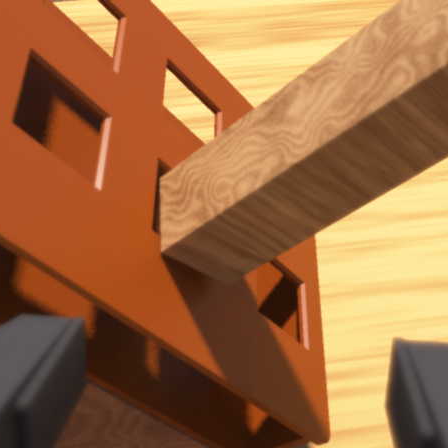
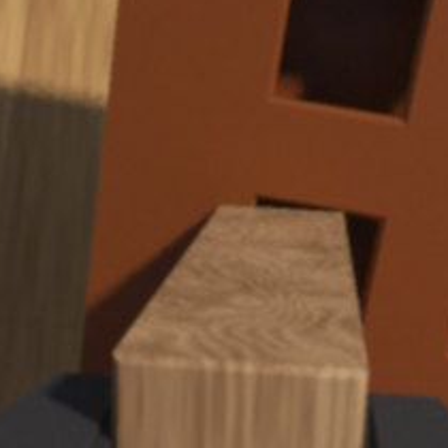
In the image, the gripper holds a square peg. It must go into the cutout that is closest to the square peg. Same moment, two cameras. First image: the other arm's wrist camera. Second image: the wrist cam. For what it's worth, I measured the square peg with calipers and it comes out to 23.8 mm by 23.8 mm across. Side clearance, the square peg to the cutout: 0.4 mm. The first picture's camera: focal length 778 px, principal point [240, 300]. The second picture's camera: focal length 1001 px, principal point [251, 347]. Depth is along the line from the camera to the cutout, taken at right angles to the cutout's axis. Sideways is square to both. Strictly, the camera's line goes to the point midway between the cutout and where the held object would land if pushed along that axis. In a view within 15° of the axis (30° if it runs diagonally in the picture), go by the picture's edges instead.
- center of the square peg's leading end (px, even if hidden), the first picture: [192, 233]
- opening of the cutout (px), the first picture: [188, 219]
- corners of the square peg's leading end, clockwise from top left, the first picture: [160, 183], [219, 216], [224, 282], [161, 251]
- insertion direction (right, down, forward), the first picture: [-0.79, 0.37, 0.49]
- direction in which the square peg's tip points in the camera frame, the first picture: [-0.72, 0.40, 0.57]
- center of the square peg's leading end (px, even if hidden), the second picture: [278, 268]
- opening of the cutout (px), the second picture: [307, 270]
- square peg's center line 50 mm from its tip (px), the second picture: [264, 332]
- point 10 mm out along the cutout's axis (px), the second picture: [306, 285]
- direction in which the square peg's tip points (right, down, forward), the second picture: [0.07, -0.27, 0.96]
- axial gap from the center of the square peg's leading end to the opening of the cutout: 1 mm
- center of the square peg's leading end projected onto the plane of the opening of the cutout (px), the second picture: [278, 266]
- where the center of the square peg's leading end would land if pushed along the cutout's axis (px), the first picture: [188, 235]
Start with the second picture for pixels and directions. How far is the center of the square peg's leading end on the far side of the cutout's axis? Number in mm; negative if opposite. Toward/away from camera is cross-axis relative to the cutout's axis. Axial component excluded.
0
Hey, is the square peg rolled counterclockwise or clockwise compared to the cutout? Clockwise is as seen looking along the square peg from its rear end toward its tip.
counterclockwise
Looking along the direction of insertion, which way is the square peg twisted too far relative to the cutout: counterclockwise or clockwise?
counterclockwise
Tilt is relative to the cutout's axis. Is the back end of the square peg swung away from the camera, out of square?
No
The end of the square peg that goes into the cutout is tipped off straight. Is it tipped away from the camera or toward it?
away
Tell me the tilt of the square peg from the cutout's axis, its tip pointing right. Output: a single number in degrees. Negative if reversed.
1
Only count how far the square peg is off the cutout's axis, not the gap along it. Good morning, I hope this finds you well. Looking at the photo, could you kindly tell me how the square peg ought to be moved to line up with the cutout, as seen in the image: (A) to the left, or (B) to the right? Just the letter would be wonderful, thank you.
B
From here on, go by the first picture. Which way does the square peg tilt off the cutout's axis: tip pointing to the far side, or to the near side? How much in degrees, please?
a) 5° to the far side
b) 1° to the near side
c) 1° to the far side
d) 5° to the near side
a
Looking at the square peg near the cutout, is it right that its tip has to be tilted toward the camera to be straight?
Yes
